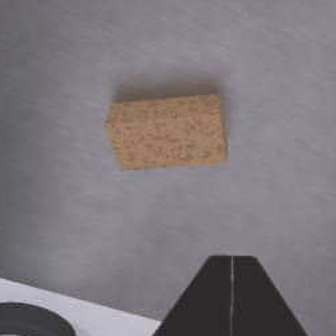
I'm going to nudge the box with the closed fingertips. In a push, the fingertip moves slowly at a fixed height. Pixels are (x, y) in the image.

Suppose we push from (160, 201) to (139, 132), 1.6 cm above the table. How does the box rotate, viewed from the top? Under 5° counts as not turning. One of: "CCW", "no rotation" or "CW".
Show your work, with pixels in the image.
In the image, it goes mostly up.
The center of mass is at (169, 133). Projected to the push's height, it's at (168, 139).
The push's line passes left of the center of mass.
Pushing up, left of the center of mass, turns it clockwise.
Answer: CW
